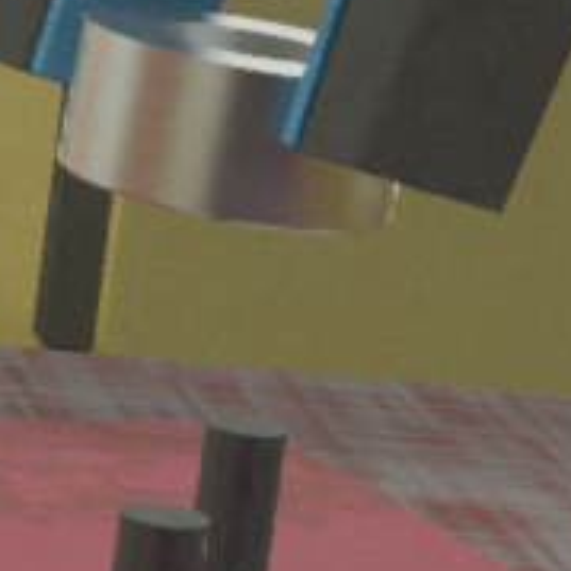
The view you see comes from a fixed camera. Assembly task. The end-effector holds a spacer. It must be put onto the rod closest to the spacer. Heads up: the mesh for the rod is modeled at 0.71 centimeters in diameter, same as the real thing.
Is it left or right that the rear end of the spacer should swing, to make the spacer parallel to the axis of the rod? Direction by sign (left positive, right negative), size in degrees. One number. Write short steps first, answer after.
Lower end at (222, 189)
10 mm back along its center line: (247, 68)
If it were straight, that would be at (239, 67)
The difference has a component of 8.0 px right
At about 12.9 px/mm, that's 8.0 / 12.9 = 0.6 mm
Its rear end leans asin(0.6 / 10) = 3° that way, so its lower end points left
Answer: 3
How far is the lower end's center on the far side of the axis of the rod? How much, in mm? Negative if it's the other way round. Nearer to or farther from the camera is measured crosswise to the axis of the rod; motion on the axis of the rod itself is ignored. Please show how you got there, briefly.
Lower end at (222, 189), rod at (164, 515)
Gap along the axis ≈ 25.3 mm
Pushed straight on, it lands at (181, 494)
Its miss has a component of 23.1 px away from the camera
Scale that way ≈ 3.24 px/mm
Offset = 23.1 / 3.24 = 7.1 mm
Answer: 7.1
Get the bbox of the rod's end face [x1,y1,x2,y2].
[119, 501, 209, 528]
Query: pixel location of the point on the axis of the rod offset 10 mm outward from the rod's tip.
(181, 393)
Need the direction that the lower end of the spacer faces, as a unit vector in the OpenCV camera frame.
[-0.15, 0.97, 0.22]
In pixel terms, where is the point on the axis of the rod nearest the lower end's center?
(207, 204)
